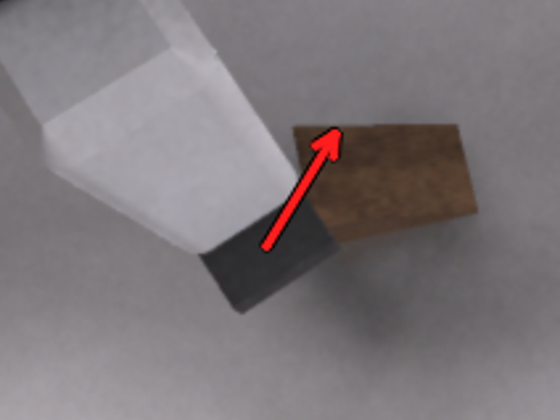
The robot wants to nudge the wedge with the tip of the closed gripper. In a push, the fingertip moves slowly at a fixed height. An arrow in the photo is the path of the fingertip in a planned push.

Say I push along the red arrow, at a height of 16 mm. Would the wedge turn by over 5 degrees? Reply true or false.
true
